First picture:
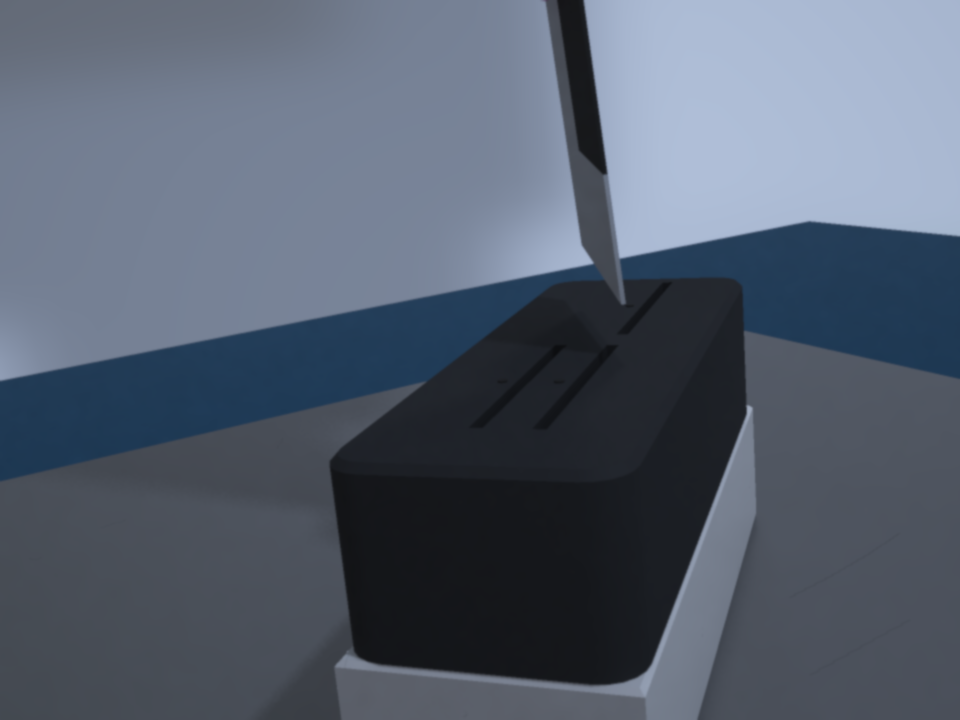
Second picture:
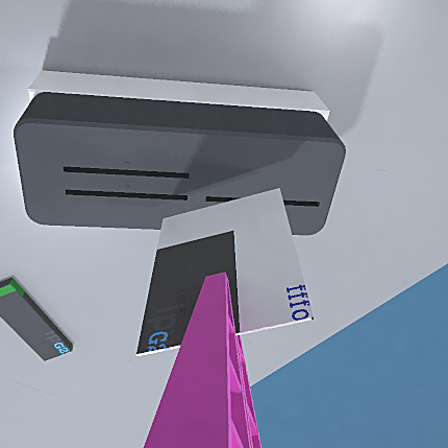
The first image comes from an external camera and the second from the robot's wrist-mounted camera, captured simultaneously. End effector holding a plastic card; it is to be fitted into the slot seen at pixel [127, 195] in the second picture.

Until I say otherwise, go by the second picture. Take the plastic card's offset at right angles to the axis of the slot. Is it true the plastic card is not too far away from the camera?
Yes
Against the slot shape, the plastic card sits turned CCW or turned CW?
CCW
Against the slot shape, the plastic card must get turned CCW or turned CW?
CW
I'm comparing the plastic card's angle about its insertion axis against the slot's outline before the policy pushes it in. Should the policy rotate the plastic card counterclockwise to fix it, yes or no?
No.
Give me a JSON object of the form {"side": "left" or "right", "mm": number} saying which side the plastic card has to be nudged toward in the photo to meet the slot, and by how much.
{"side": "left", "mm": 42}
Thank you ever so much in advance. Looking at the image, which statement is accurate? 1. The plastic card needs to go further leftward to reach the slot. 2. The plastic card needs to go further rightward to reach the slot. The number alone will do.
1
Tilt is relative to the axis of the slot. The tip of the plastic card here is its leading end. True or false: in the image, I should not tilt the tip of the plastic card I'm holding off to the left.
False
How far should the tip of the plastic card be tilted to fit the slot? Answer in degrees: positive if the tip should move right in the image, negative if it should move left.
-5.4°
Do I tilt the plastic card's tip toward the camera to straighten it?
Yes.
